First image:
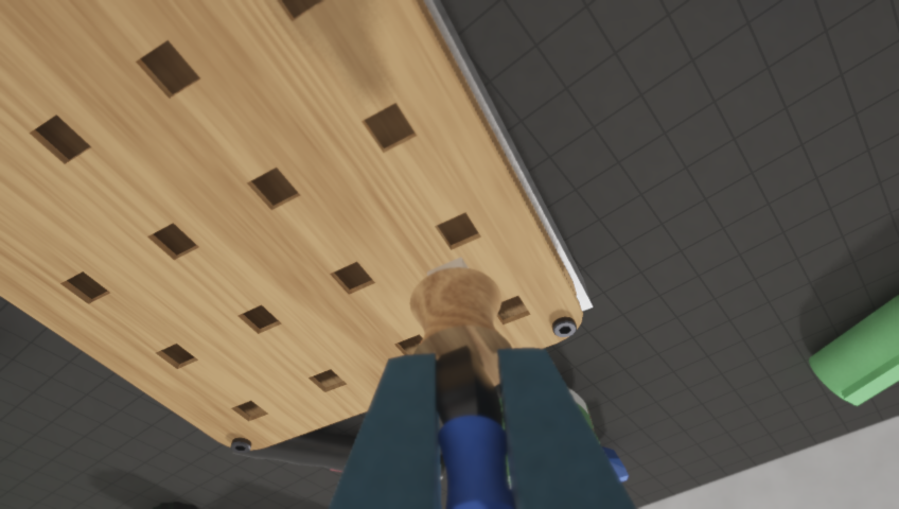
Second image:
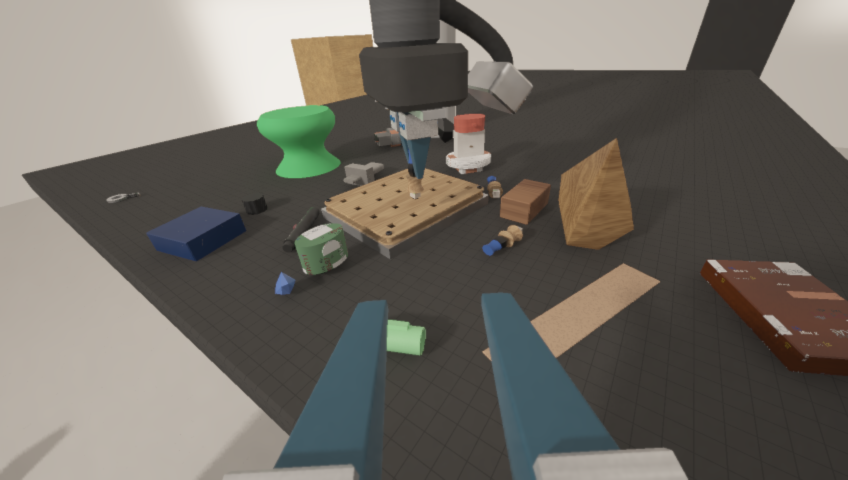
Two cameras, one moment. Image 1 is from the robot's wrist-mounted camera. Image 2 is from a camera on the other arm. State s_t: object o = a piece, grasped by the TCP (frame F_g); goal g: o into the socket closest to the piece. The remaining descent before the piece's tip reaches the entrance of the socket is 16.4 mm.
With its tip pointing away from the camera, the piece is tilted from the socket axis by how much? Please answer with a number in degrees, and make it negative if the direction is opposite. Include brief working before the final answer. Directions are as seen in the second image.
If it were straight, the piece would be seen about 65° from end-on
It's seen about 63° from end-on
Its tail end leans 65 - 63 = 2° toward the camera, so its tip points away from the camera
Final answer: 2
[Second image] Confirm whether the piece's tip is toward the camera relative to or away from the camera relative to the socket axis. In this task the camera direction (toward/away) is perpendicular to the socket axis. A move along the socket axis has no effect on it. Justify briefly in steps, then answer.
The second image: tip at (415, 196), socket at (414, 214)
The first image: tip at (452, 276), socket at (458, 231)
Let g be the gap along the axis, d the offset away from the second image's camera, and s the offset to the right in the second image
s ≈ 2.4 mm
In the second image it looks 15.5 mm out along the axis: 0.88 g + 0.47 d = 15.5
In the first image it looks -1.4 mm across the axis (right is positive): -0.96 d + 0.28 s = -1.4
Solving: g = 16.5 mm, d = 2.2 mm
Final answer: away
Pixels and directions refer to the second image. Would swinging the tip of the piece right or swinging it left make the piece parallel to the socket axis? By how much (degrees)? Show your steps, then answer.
Tip at (415, 196)
20 mm back along its center line: (414, 175)
If it were straight, that would be at (413, 174)
The difference has a component of 0.8 px right
At about 1.2 px/mm, that's 0.8 / 1.2 = 0.7 mm
Its tail end leans asin(0.7 / 20) = 2° that way, so its tip points left
Final answer: right, 2°
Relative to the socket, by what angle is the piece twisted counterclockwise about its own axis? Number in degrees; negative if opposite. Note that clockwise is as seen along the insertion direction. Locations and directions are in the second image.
-2
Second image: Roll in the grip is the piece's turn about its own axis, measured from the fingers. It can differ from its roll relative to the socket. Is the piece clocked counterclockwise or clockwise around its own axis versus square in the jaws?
counterclockwise
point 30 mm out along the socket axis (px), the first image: (465, 348)
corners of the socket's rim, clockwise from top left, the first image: (434, 226), (465, 212), (481, 237), (451, 250)
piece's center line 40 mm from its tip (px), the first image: (480, 504)
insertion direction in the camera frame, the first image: [-0.03, -0.63, 0.77]
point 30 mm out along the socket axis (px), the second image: (411, 183)
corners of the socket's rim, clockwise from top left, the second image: (408, 214), (414, 212), (419, 214), (413, 217)
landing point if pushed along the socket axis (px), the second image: (416, 213)
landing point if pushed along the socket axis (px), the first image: (449, 220)
